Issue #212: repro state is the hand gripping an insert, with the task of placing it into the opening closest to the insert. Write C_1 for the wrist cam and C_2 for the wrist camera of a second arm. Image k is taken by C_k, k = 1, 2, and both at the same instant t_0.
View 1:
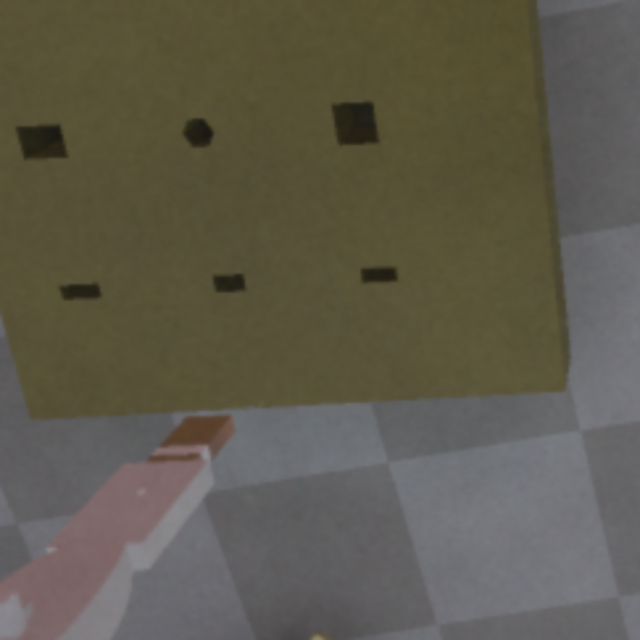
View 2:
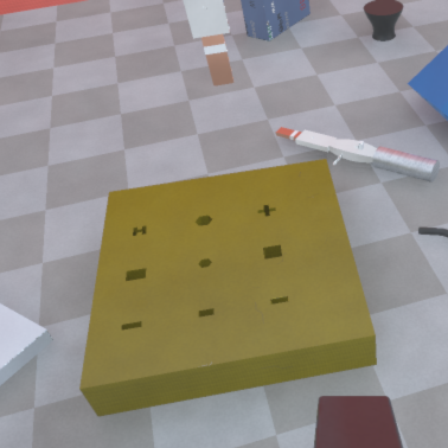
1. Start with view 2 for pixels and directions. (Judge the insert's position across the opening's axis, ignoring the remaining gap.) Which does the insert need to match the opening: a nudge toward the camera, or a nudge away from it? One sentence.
It needs a nudge toward the camera.
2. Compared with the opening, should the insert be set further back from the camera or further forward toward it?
Further forward
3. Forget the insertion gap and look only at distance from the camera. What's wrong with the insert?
Too far from the camera.
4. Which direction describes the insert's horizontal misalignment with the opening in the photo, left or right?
Left
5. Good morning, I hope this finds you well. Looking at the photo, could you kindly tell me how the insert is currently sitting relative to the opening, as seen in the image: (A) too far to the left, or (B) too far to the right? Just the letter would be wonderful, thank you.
A
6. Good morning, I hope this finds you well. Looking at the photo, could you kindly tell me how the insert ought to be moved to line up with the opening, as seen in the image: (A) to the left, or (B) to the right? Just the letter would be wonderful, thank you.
B
